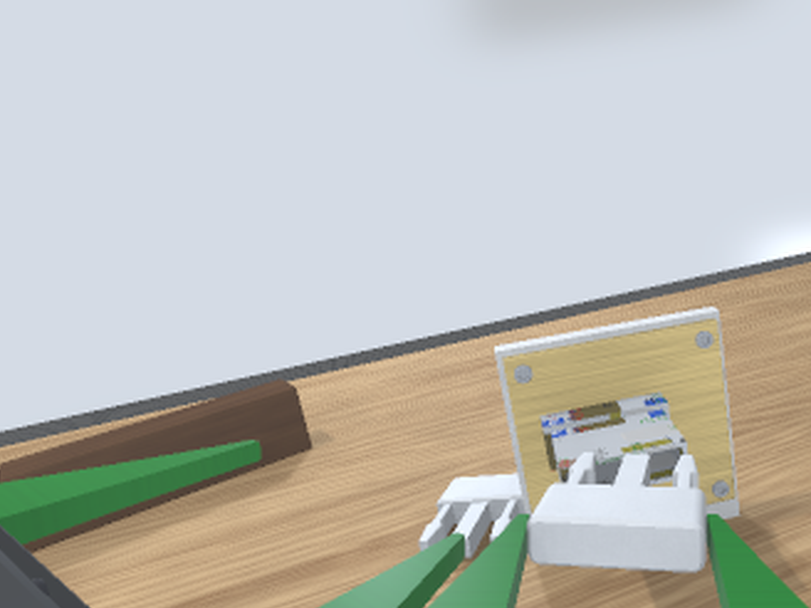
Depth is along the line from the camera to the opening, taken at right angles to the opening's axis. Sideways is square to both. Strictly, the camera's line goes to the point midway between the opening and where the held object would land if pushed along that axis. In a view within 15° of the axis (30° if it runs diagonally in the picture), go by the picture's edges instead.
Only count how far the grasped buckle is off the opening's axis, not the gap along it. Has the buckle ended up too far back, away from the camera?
No

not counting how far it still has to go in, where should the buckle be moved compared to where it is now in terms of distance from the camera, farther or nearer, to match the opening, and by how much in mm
farther, 3.0 mm

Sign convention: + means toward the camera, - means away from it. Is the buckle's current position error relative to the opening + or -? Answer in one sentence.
The error is +.

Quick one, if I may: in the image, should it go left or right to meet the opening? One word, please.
left

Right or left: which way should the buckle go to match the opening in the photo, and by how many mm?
Left, 3.4 mm

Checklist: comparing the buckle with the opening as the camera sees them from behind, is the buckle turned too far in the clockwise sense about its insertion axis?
Yes

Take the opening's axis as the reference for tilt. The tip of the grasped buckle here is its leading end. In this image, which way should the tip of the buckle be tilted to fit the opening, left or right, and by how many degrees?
Left, 15 degrees

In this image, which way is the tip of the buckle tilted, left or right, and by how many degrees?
Right, 15 degrees

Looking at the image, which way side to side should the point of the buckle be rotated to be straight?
Left

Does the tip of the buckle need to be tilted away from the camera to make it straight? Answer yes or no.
no

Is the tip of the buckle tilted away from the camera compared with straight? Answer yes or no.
yes
